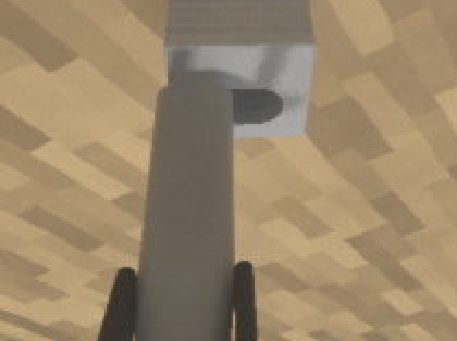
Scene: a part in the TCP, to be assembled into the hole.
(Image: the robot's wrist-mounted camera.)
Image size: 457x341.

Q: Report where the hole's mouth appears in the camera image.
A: (241, 107)

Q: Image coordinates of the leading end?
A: (195, 84)

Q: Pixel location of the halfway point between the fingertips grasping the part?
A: (186, 287)

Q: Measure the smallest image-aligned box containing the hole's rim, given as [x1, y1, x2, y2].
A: [198, 88, 283, 124]

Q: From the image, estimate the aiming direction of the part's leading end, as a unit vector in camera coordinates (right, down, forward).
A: [-0.09, -0.72, 0.69]

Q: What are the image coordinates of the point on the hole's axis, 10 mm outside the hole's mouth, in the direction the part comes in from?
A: (242, 140)

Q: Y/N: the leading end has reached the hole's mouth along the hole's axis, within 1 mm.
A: yes

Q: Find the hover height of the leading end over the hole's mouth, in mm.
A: 0.3

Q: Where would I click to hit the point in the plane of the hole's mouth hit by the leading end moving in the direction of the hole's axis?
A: (195, 83)

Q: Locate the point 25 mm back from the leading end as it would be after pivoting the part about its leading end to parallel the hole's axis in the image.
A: (190, 177)

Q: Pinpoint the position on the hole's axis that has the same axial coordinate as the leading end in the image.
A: (241, 108)

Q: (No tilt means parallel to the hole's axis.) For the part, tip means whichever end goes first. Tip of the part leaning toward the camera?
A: Yes

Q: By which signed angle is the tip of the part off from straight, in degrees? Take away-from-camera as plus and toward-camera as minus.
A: -3°

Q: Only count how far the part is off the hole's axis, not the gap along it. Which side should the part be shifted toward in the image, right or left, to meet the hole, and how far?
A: Right, 10.7 mm

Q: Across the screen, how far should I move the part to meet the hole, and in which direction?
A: 10.7 mm to the right

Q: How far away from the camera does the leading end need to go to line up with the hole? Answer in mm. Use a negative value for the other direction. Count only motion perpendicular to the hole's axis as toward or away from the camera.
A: 8.6

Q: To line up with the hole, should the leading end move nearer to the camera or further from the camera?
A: further

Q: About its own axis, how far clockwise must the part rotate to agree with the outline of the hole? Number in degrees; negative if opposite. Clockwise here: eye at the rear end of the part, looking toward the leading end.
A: 0

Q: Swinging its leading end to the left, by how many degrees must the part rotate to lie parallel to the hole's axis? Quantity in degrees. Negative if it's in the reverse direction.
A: 0

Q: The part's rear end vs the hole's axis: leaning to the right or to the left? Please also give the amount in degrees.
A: 0°
